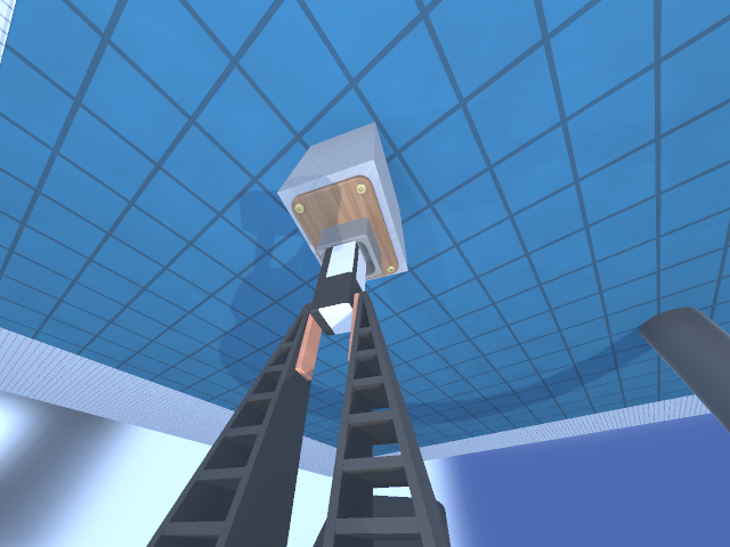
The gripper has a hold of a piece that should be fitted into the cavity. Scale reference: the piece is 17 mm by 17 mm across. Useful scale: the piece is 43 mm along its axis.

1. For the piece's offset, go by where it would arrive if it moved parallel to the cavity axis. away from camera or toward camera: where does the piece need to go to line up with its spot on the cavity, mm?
away from camera, 4.6 mm
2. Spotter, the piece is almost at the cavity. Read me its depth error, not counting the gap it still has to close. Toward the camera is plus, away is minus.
+4.6 mm
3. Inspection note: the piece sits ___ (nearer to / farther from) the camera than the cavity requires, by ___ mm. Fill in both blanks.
Nearer to, 4.6 mm
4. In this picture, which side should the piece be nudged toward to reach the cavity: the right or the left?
It should be nudged toward the right.
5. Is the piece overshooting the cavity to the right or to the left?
left
